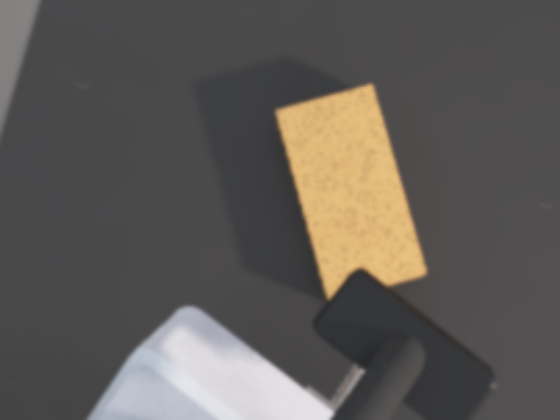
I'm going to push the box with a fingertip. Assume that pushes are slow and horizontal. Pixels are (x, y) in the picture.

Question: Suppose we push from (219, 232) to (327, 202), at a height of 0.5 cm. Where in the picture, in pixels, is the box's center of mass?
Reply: (349, 194)

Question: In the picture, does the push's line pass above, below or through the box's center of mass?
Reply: Through it

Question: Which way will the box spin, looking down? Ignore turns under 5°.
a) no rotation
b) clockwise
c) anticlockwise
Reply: a
